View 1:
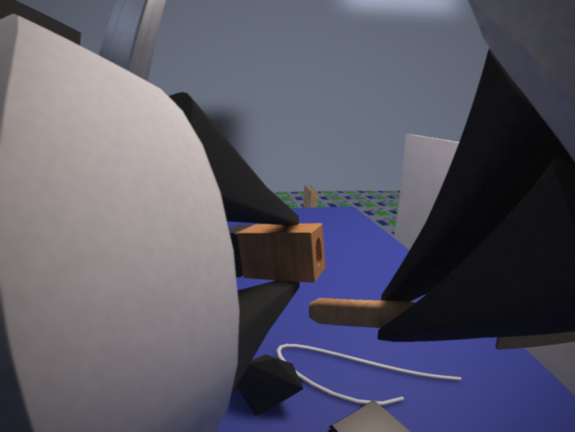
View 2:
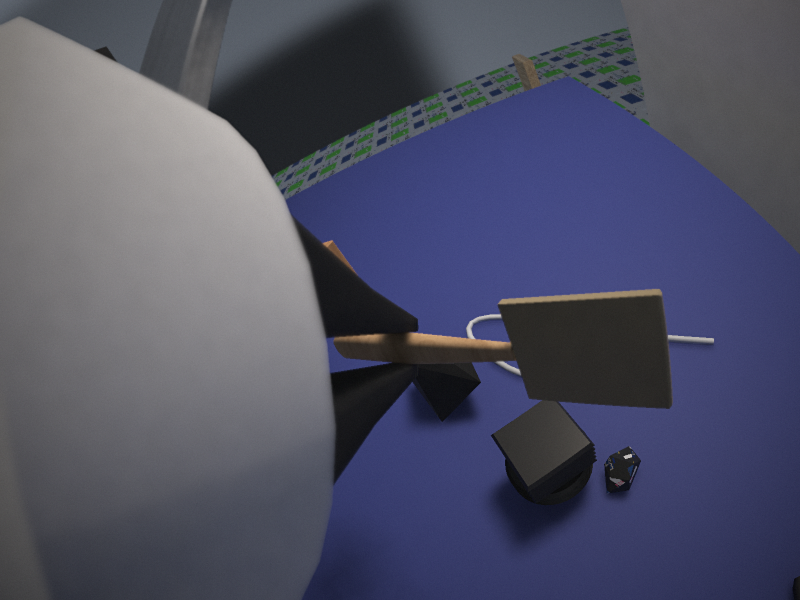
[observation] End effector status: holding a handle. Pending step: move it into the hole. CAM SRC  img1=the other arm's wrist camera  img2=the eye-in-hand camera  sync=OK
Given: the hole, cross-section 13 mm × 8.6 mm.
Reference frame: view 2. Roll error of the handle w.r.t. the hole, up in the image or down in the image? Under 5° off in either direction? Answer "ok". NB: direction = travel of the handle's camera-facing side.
Up

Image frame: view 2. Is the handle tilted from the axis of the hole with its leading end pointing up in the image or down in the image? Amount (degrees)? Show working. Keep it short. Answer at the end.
Leading end at [339, 344]
50 mm back along its center line: [434, 349]
If it were straight, that would be at [434, 349]
The difference has a component of 0.0 px up in the image
At about 3.28 px/mm, that's 0.0 / 3.28 = 0.0 mm
Its tail end leans asin(0.0 / 50) = 0° that way
Answer: 0°

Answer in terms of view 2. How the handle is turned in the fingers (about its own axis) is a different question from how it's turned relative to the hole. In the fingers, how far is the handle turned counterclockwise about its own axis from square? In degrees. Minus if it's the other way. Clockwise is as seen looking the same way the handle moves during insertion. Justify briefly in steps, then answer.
Across its leading end, its midline runs from [335, 337] to [342, 351]
Square in the fingers, that would run from [339, 336] to [339, 353]
So it's rolled about 32° counterclockwise
Answer: +32
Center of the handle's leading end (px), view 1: [310, 310]
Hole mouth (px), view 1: [318, 251]
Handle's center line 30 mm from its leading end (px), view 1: [382, 314]
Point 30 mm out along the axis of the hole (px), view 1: [385, 252]
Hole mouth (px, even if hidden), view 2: [335, 276]
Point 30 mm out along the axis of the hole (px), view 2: [385, 267]
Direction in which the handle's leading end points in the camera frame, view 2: [-0.68, 0.05, 0.73]
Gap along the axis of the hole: 0.1 mm
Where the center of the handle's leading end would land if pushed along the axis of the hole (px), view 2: [338, 344]
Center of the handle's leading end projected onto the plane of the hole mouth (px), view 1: [310, 310]
